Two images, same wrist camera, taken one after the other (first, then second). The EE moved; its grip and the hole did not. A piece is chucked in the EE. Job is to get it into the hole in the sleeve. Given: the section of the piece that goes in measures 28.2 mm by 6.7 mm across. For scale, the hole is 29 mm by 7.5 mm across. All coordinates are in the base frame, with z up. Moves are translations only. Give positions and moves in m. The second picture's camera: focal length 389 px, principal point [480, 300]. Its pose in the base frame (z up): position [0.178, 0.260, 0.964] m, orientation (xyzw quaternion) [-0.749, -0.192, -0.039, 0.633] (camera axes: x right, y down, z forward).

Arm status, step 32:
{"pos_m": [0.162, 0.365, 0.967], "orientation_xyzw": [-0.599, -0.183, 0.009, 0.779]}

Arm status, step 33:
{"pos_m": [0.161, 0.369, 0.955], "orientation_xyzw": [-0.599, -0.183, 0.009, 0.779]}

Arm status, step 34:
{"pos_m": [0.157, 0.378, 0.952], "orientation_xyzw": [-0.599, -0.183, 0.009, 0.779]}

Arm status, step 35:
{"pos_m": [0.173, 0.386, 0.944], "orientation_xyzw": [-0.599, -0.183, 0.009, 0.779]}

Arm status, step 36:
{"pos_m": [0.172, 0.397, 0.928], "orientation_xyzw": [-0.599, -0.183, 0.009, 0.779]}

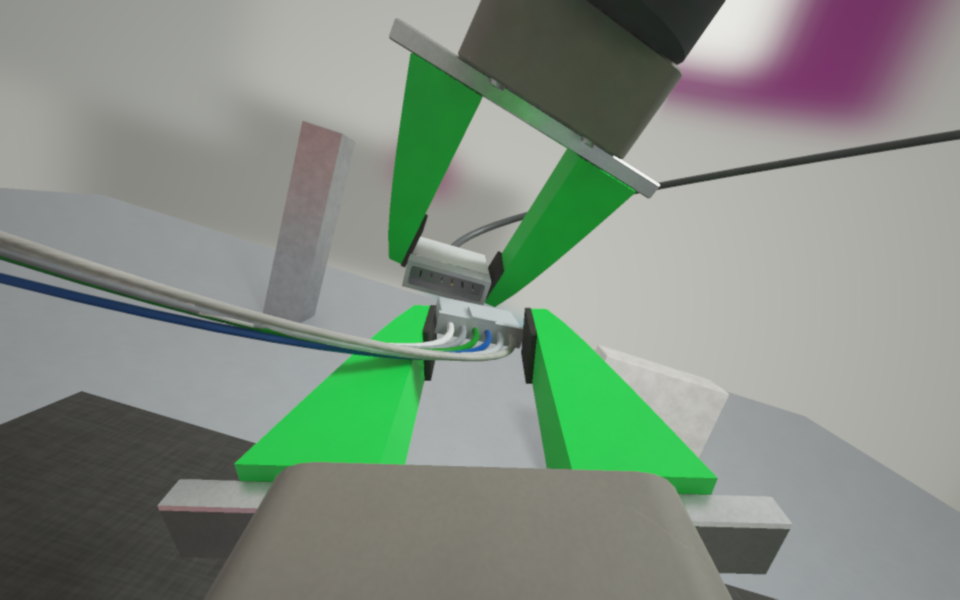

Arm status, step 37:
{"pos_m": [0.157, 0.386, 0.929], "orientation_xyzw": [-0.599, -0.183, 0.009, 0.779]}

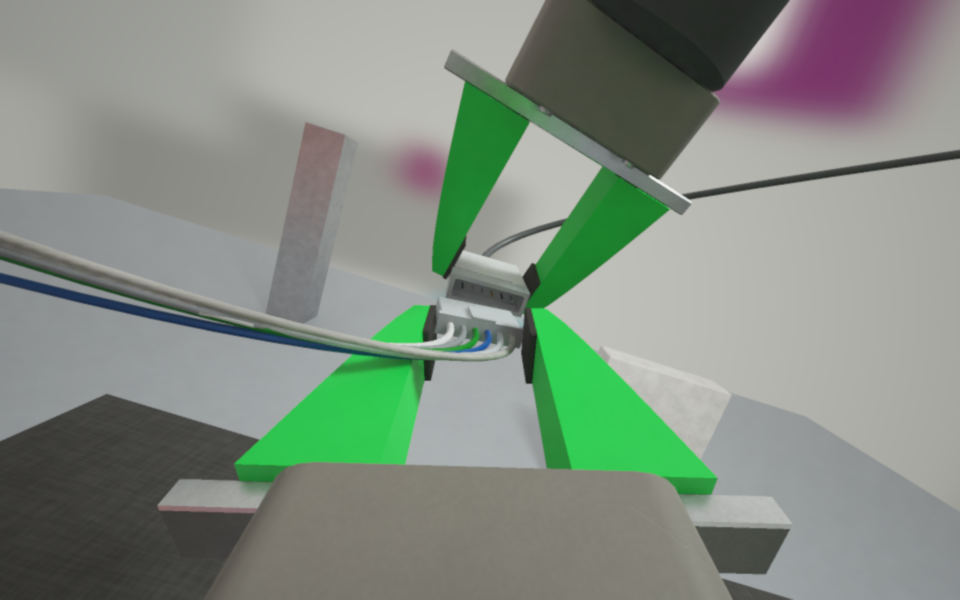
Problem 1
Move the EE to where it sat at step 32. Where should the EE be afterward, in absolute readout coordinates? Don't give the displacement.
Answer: [0.162, 0.365, 0.967]
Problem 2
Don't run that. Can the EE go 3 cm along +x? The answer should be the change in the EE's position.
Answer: [0.030, 0.000, 0.000]
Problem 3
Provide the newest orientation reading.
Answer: [-0.599, -0.183, 0.009, 0.779]
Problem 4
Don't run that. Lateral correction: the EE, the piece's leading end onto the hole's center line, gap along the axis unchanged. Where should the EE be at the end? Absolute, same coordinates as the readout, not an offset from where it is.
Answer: [0.163, 0.388, 0.932]
